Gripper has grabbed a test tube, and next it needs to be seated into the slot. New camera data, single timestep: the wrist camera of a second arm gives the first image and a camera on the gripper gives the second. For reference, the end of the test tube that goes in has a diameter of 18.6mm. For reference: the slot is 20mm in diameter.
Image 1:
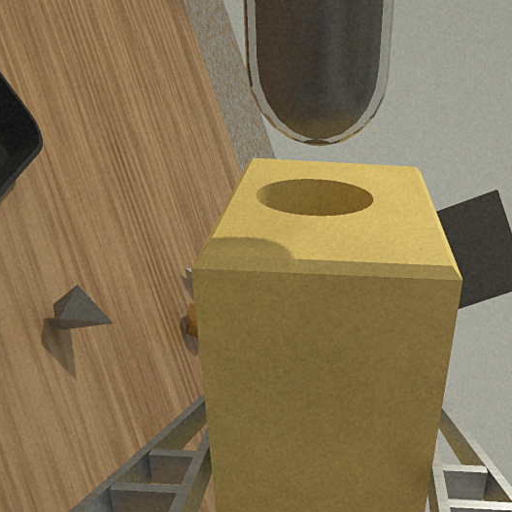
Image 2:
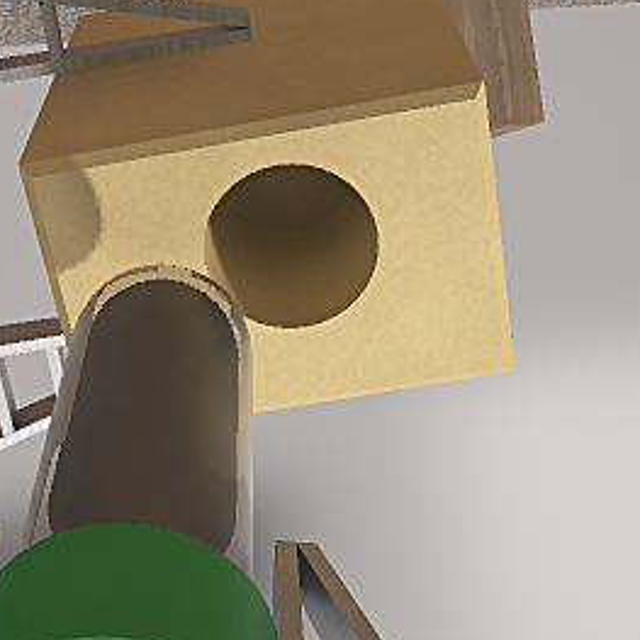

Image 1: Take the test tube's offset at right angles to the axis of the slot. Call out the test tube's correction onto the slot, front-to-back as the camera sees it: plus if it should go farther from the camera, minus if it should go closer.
+14.1 mm
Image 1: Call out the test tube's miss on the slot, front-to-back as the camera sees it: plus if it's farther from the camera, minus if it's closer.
-14.1 mm
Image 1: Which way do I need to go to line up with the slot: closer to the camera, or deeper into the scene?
Deeper into the scene.
